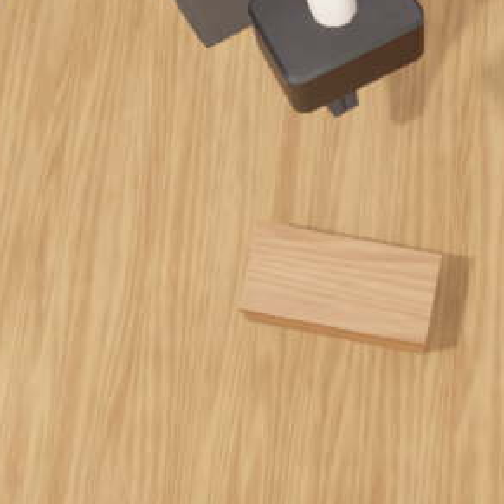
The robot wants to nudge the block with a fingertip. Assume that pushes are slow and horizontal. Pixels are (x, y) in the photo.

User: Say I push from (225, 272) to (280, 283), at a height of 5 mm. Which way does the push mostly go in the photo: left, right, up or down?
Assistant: right

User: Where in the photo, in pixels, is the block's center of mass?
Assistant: (341, 289)

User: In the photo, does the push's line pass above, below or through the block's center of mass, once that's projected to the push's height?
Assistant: Through it

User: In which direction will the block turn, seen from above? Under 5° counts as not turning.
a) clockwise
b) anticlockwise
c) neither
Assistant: c
